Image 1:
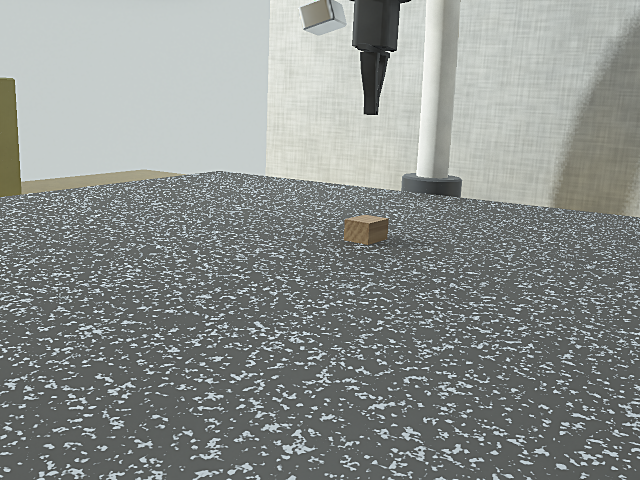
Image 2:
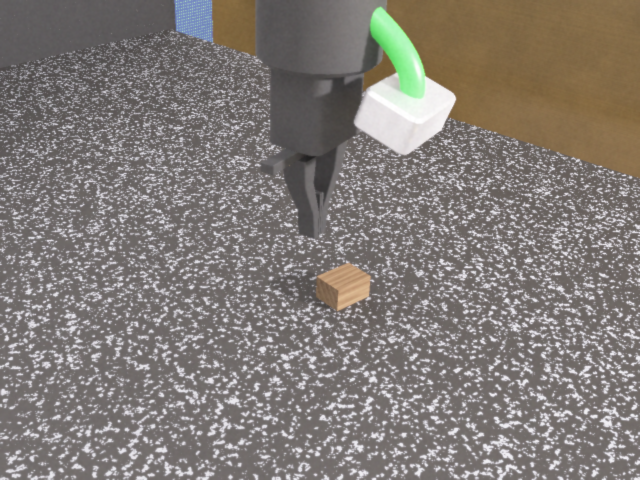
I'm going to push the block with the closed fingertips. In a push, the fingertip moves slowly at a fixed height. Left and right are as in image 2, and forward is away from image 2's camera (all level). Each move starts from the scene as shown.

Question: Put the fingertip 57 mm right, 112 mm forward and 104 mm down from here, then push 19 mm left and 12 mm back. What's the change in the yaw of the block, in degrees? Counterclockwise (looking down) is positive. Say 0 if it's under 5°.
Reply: 0

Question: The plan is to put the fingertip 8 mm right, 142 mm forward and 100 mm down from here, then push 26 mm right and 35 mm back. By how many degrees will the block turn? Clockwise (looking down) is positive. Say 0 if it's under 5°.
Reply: 26

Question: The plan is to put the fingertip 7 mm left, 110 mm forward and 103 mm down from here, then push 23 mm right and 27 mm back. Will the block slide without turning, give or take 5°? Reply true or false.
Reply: false

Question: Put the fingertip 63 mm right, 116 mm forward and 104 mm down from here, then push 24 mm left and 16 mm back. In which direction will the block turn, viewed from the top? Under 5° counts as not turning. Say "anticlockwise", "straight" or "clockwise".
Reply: straight
